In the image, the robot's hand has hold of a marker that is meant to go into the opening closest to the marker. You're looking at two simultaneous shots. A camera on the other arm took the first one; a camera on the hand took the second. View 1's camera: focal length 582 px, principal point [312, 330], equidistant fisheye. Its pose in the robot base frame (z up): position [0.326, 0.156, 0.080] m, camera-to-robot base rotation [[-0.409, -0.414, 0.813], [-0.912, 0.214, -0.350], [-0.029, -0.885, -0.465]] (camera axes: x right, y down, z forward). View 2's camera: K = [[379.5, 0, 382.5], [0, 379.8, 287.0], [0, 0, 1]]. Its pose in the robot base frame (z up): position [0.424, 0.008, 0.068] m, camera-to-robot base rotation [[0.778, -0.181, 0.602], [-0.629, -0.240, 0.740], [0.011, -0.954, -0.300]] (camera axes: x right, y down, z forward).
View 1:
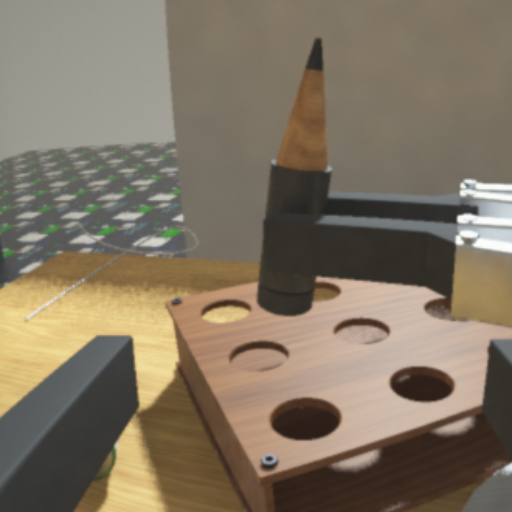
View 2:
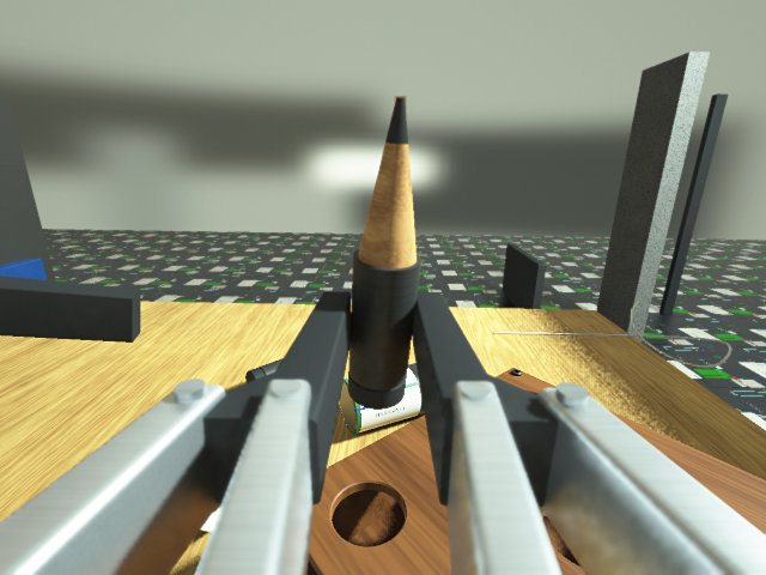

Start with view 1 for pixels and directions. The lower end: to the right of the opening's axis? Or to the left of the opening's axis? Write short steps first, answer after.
Lower end at [284, 305], opening at [305, 417]
Gap along the axis ≈ 43.8 mm
Pushed straight in, it lands at [290, 411]
Its miss has a component of 14.7 px to the left
Scale that way ≈ 2.71 px/mm
Offset = 14.7 / 2.71 = 5.4 mm
Final answer: left
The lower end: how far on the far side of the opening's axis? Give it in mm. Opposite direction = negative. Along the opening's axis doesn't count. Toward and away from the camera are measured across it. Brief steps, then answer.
View 1: lower end at [284, 305], opening at [305, 417]
View 2: lower end at [376, 391], opening at [368, 510]
Let g be the gap along the axis, d the offset away from view 1's camera, and s the offset to the right in view 1
s ≈ -5.4 mm
In view 1 it looks 37.8 mm out along the axis: 0.81 g + 0.59 d + 0.01 s = 37.8
In view 2 it looks 2.7 mm across the axis (right is positive): 0.96 d + 0.27 s = 2.7
Solving: g = 43.6 mm, d = 4.3 mm
Final answer: 4.3
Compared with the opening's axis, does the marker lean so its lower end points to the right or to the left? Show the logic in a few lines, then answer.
Lower end at [284, 305]
50 mm back along its center line: [302, 158]
If it were straight, that would be at [276, 157]
The difference has a component of 26.1 px to the right
At about 3.28 px/mm, that's 26.1 / 3.28 = 8.0 mm
Its upper end leans asin(8.0 / 50) = 9° that way, so its lower end points to the left
Final answer: left
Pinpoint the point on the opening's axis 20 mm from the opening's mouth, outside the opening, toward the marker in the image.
[303, 371]
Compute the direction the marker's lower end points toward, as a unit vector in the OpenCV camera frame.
[-0.13, 0.89, 0.44]
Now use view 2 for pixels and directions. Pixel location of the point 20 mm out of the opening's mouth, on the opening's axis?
[368, 464]
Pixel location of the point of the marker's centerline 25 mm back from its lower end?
[381, 327]
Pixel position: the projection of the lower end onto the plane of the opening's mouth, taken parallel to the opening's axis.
[375, 495]
